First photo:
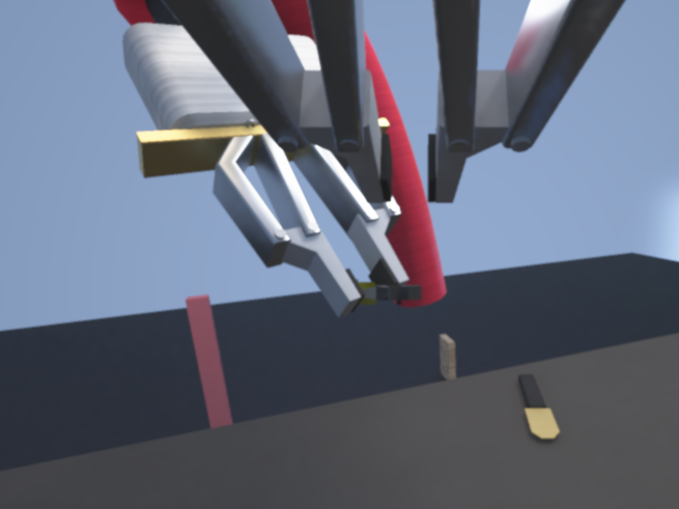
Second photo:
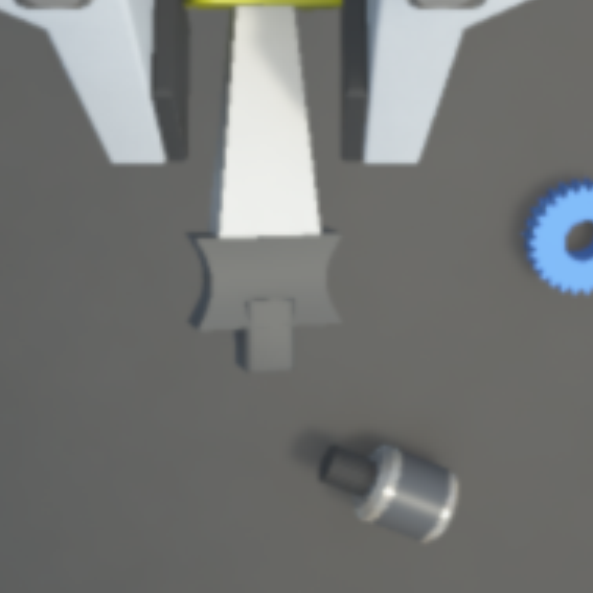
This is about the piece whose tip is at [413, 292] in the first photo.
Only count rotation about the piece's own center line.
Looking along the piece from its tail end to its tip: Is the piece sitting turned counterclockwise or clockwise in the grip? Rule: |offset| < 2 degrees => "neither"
Counterclockwise
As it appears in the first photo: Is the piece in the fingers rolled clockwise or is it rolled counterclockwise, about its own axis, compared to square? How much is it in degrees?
Clockwise, 17 degrees
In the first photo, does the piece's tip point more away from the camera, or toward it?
Toward
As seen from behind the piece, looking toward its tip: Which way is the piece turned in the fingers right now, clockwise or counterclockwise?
Counterclockwise
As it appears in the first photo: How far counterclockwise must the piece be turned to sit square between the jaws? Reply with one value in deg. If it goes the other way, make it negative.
17
